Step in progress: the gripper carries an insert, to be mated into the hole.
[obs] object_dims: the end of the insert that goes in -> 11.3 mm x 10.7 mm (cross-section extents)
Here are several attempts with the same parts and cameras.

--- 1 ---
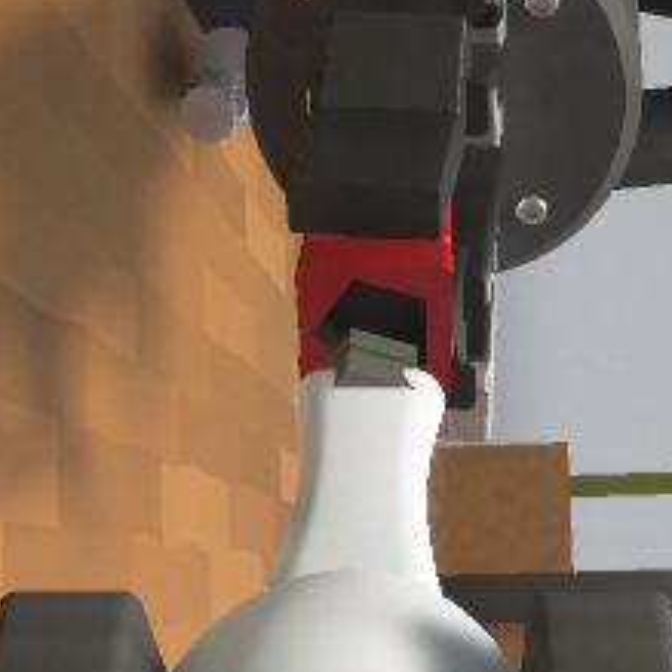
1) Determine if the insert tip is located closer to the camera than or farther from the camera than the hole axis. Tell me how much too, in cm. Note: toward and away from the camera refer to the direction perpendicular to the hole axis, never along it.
0.0 cm
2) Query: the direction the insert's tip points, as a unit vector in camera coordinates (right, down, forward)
[0.00, -0.56, 0.83]
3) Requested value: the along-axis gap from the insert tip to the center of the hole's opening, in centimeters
0.8

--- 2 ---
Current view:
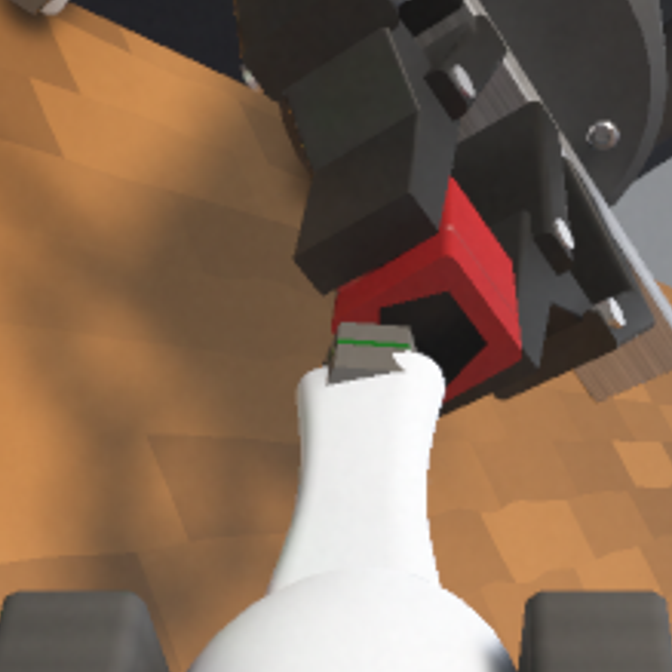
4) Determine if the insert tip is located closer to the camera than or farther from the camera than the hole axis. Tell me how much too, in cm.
0.5 cm closer
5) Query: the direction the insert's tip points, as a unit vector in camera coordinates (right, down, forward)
[0.00, -0.58, 0.81]
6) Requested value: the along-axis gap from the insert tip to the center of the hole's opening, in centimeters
1.3

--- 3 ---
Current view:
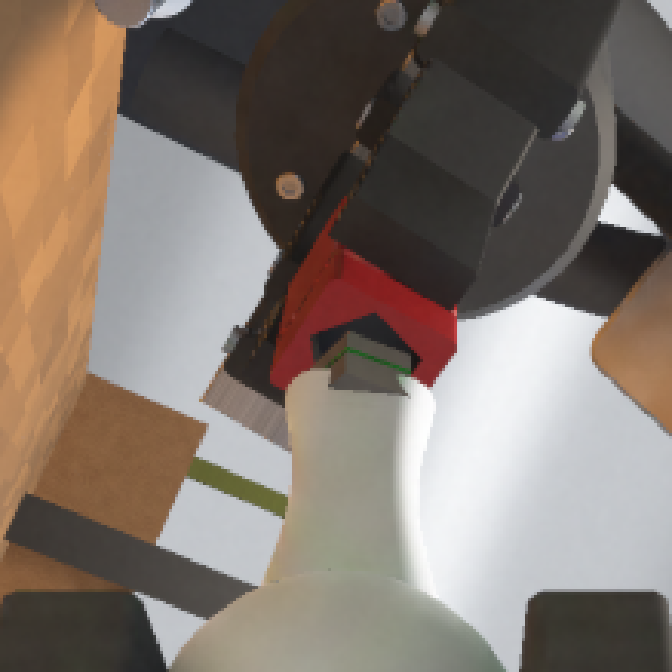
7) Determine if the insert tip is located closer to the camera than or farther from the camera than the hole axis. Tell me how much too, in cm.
0.6 cm closer
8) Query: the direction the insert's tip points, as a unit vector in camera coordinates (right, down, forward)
[-0.02, -0.55, 0.84]
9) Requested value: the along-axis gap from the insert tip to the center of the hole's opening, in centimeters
1.3

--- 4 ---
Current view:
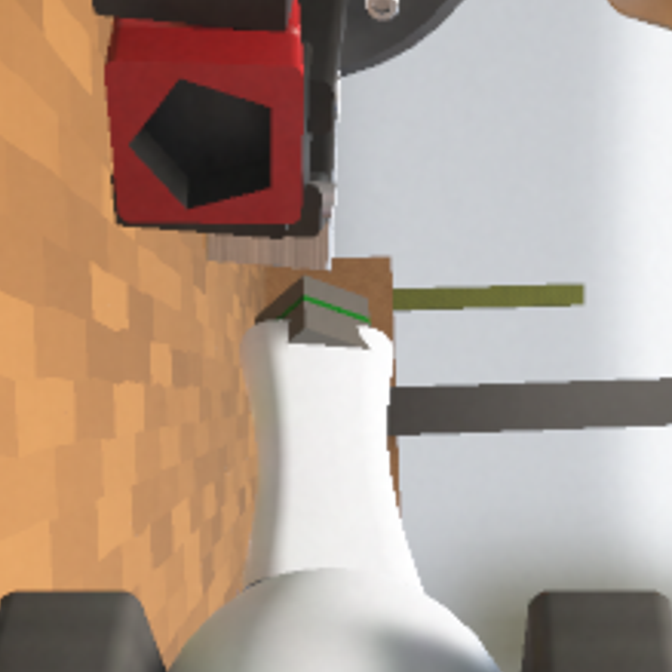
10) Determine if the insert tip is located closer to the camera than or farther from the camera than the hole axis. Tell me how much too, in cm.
1.8 cm farther
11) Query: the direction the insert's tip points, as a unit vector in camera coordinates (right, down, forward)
[-0.11, -0.68, 0.73]
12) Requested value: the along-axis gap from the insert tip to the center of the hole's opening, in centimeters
0.1

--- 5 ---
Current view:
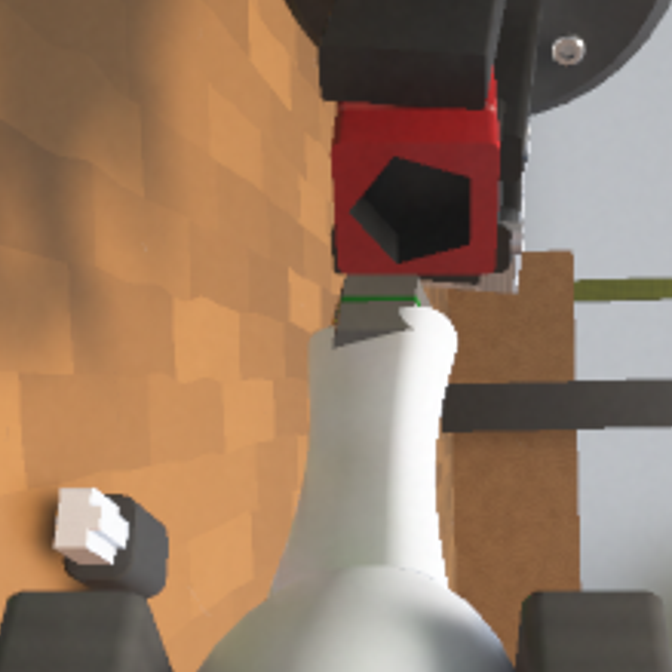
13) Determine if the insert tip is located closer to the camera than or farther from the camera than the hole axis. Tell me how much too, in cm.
0.5 cm farther
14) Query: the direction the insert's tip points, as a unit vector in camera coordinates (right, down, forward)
[0.03, -0.70, 0.72]
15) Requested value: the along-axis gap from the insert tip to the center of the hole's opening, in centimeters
1.0

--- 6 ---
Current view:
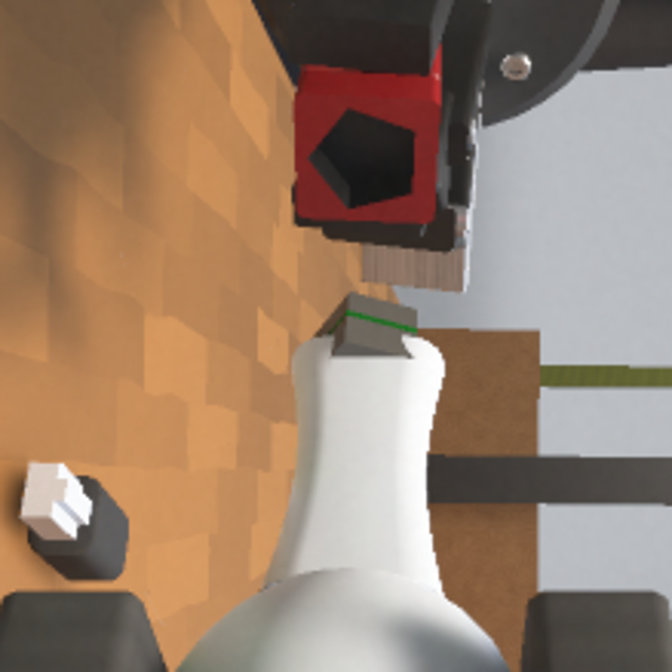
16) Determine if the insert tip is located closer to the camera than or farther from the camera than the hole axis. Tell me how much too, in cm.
0.4 cm farther
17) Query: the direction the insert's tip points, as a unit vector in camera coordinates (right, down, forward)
[0.00, -0.64, 0.76]
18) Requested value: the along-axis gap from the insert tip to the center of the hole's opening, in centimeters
2.9

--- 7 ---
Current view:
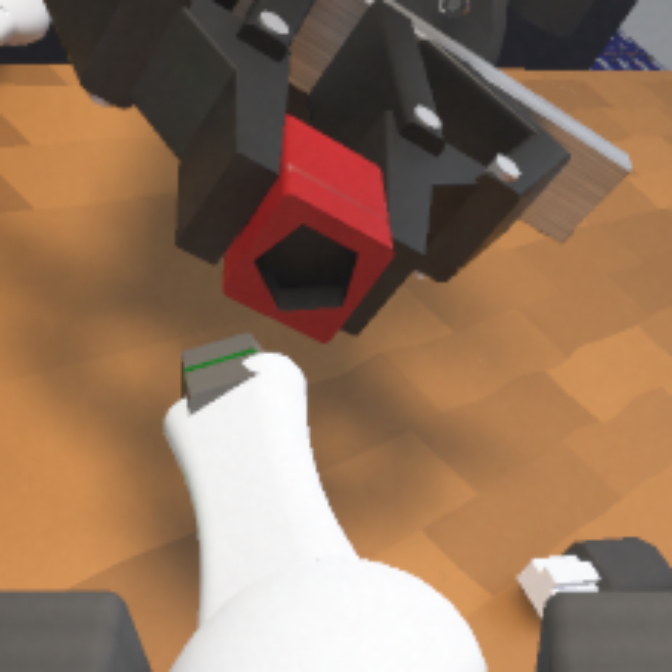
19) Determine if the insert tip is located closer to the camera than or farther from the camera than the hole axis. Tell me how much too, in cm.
0.5 cm closer
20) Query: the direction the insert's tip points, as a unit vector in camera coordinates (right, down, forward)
[-0.27, -0.54, 0.80]
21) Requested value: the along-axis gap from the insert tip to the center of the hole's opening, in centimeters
3.0

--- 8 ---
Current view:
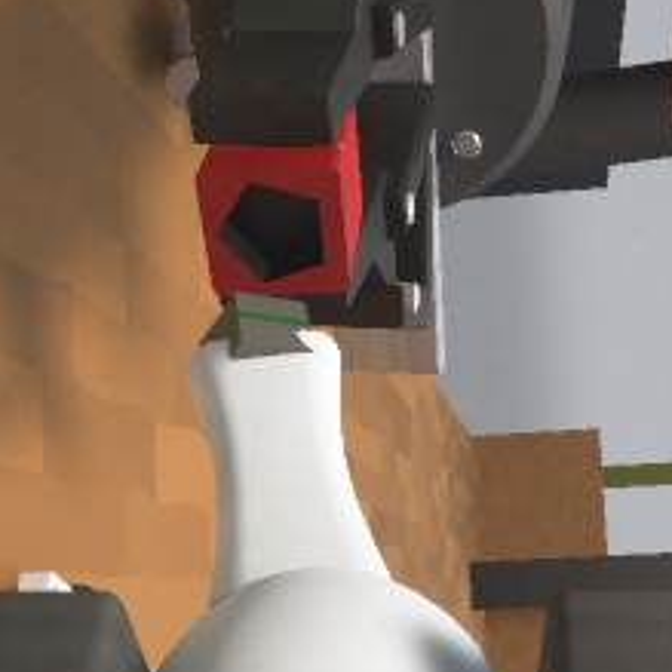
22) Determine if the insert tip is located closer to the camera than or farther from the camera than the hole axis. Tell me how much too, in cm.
0.1 cm closer
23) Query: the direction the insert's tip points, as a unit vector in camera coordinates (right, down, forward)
[-0.20, -0.65, 0.73]
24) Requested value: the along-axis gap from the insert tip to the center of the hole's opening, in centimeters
2.5
